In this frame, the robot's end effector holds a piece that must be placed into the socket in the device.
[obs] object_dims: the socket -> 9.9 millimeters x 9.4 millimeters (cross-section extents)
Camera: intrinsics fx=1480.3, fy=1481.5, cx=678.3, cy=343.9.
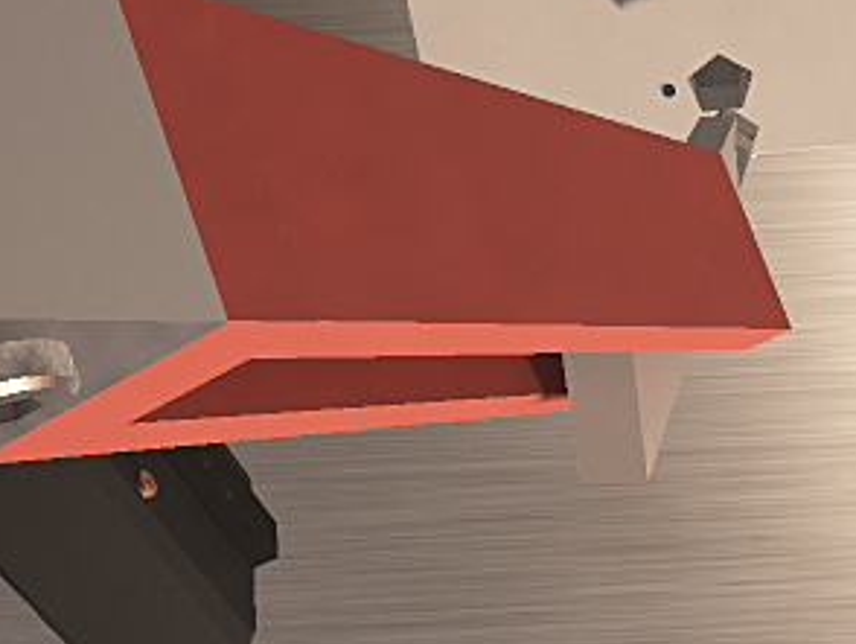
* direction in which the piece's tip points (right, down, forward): [0.18, -0.45, 0.88]
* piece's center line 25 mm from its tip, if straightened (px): (745, 234)
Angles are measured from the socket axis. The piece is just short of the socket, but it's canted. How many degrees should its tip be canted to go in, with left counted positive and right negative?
+11.2°
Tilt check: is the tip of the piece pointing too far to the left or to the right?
right
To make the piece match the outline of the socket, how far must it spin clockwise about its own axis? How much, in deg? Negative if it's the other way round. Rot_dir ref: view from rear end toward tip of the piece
1.1
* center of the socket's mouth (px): (720, 85)
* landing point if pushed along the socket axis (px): (721, 82)
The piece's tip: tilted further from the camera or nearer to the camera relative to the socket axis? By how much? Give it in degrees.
12.4 degrees further
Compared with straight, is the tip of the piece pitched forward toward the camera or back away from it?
The tip is pitched back away from the camera.
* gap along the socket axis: 16.1 mm
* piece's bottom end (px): (729, 136)
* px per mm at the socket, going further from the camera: 6.0
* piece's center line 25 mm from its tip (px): (700, 201)
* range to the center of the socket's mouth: 22.4 cm
